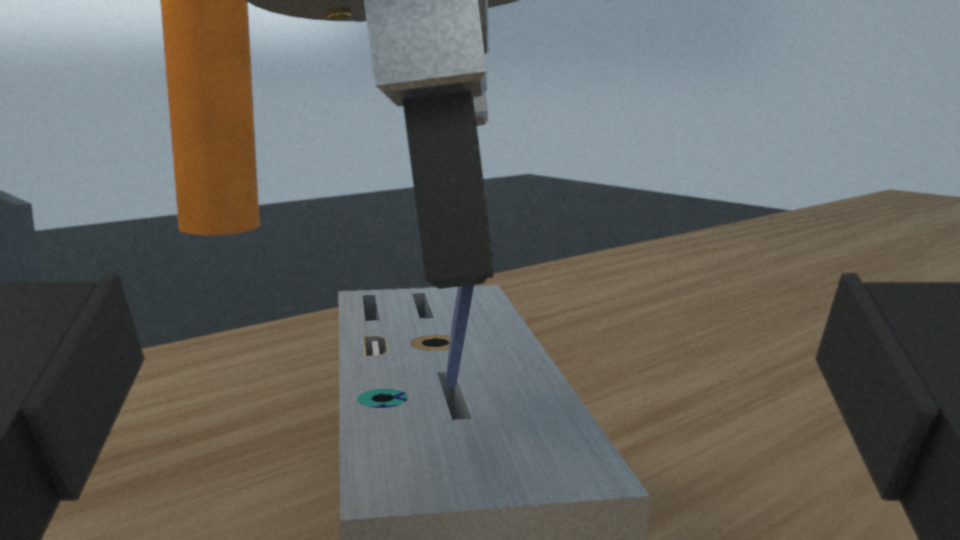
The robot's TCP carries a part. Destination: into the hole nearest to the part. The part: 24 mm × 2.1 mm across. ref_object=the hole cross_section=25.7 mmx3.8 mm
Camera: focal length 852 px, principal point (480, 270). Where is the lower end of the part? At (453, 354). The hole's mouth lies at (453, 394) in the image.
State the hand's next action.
Swing the part's top 8.7 deg left and 12.0 deg away from the camera, pivoting on its leading end. Twist it 9.5 deg counterclockwise, as seen from its top. Move the part 0.001 m away from the camera. Then push it straight in.
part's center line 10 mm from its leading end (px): (461, 311)
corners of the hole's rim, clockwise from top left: (437, 372), (454, 371), (471, 418), (452, 419)
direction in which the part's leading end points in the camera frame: [-0.16, 0.89, 0.42]
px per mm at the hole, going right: 4.9
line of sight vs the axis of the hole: 68.0 deg
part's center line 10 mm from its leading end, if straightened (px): (453, 306)
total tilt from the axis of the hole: 14.8 deg
